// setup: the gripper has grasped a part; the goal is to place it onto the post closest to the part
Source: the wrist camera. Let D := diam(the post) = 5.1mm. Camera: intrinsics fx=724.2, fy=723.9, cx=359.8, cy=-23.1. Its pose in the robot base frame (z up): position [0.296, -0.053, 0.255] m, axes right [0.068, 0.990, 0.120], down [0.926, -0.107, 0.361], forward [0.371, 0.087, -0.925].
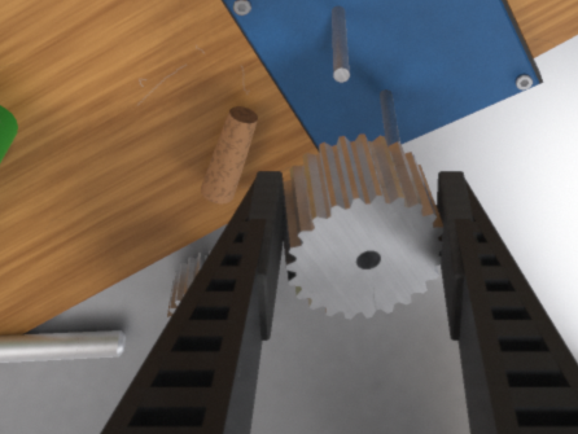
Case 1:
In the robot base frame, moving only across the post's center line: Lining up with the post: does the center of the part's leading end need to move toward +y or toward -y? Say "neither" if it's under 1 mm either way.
-y

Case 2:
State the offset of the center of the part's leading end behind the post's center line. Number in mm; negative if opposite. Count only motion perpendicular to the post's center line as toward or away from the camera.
-0.8

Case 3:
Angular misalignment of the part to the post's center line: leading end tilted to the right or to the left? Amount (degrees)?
6.7° left

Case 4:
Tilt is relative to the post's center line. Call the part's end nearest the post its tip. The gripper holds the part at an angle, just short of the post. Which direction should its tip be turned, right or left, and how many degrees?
Right, 6.7 degrees

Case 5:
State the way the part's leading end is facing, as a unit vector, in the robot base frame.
[-0.07, -0.04, -1.00]

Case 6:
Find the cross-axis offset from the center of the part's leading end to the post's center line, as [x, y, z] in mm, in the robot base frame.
[0.7, -1.4, -0.1]
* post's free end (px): x=341, y=75
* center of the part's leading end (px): x=353, y=194
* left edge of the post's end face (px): x=333, y=75
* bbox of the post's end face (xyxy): [333, 68, 349, 82]
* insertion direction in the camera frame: [-0.05, -0.40, 0.92]
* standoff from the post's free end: 57.8 mm
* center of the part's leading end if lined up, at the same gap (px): x=347, y=197
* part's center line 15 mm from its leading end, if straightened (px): x=356, y=238
